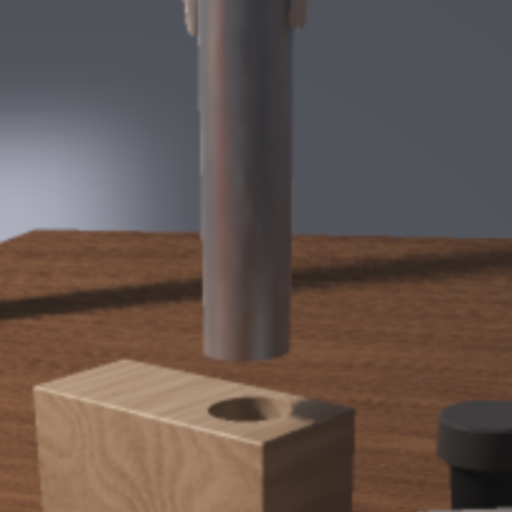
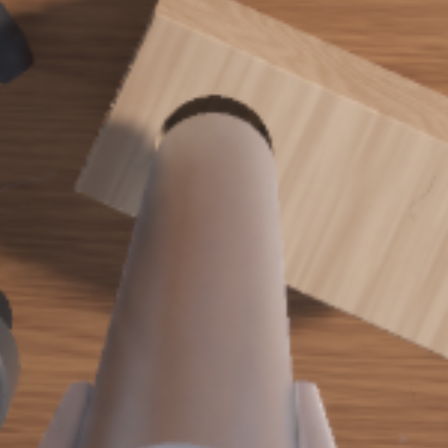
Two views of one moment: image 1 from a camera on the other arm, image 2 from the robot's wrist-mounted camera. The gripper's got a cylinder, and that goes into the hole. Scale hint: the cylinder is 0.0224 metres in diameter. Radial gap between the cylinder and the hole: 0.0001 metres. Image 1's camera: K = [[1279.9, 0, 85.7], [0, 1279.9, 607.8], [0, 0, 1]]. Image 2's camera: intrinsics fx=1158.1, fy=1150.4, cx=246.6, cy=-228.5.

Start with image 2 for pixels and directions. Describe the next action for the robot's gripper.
Shift the cylinder 1.2 mm away from the camera. Then guide it straight in.
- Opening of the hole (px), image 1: (249, 409)
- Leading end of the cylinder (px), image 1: (247, 350)
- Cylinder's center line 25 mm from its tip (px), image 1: (246, 253)
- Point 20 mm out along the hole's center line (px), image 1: (249, 334)
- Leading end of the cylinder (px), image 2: (213, 176)
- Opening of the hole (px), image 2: (213, 154)
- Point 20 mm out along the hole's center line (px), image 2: (210, 190)
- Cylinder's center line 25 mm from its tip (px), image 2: (208, 229)
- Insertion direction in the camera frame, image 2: [0.00, 0.02, 1.00]
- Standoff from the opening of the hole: 16.2 mm
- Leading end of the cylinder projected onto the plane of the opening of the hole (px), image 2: (215, 148)
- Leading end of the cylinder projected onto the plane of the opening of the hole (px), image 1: (247, 410)
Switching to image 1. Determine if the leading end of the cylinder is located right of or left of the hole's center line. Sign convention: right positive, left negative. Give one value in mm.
-0.7
